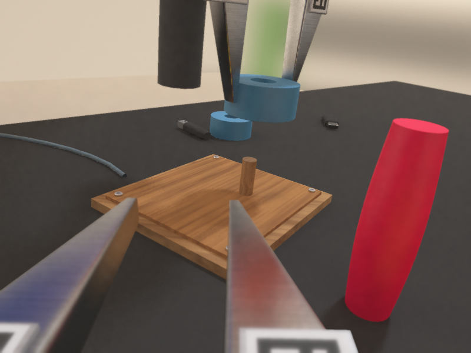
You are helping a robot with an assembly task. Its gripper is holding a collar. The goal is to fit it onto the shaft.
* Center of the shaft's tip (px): (249,159)
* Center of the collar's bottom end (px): (259,113)
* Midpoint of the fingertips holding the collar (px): (259,99)
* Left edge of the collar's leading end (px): (224,109)
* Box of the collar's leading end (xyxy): [223, 104, 295, 123]
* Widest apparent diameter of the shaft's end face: 14 px
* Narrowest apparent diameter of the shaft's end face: 5 px
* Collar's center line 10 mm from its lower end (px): (261,97)
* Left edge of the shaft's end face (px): (242,158)
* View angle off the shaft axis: 69.8°
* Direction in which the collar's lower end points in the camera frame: [-0.09, 0.92, 0.39]
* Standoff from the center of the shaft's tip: 32 mm
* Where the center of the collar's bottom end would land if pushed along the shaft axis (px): (253,160)
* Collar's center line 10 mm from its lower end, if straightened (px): (261,97)
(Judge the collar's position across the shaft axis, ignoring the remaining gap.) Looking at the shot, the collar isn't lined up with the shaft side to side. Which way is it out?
Right
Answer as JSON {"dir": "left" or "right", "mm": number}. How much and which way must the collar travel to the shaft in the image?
{"dir": "left", "mm": 3}
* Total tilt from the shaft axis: 0.2°
